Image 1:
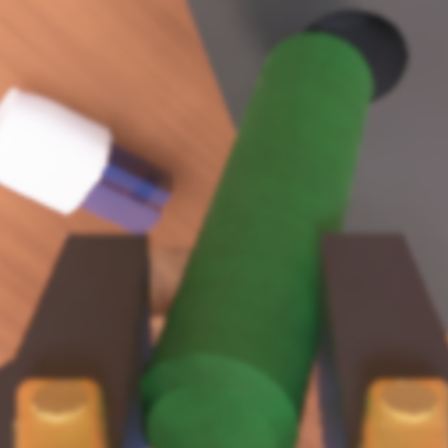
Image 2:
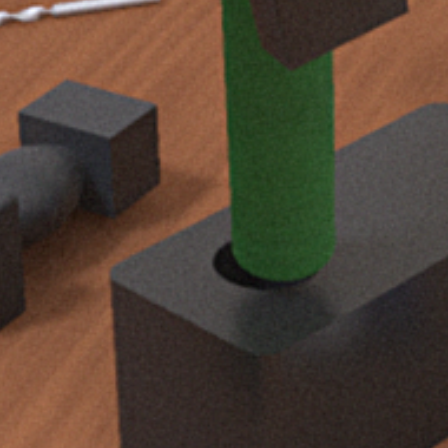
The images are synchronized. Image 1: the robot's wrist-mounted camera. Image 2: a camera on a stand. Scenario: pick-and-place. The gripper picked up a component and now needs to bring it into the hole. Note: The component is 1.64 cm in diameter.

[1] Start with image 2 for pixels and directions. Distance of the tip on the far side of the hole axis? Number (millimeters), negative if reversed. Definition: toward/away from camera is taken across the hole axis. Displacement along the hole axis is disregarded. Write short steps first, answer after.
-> Image 2: tip at (283, 251), hole at (267, 260)
Image 1: tip at (317, 78), hole at (349, 59)
Let g be the gap along the axis, d the offset away from image 2's camera, and s the offset to the right in image 2
s ≈ 2.6 mm
In image 2 it looks 1.3 mm out along the axis: 0.86 g + 0.52 d = 1.3
In image 1 it looks -5.1 mm across the axis (right is positive): 0.77 d - 0.63 s = -5.1
Solving: g = 4.2 mm, d = -4.5 mm
So: -4.5
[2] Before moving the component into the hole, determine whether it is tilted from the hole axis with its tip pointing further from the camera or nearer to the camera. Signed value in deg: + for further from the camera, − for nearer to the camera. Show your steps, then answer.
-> If it were straight, the component would be seen about 59° from end-on
It's seen about 45° from end-on
Its rear end leans 59 - 45 = 14° nearer to the camera, so its tip points further from the camera
So: 14
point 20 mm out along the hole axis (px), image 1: (364, 142)
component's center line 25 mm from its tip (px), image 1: (291, 167)
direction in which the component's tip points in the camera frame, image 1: [0.20, -0.43, 0.88]
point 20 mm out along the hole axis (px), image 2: (264, 151)
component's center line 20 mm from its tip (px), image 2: (281, 159)
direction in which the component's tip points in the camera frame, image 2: [0.03, 0.78, 0.63]
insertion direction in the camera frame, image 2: [0.03, 0.91, 0.41]
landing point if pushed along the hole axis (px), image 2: (284, 274)
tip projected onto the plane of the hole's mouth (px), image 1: (315, 62)
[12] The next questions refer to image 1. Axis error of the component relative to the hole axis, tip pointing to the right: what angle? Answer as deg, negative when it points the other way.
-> 11
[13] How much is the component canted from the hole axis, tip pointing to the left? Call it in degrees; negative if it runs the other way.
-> -11
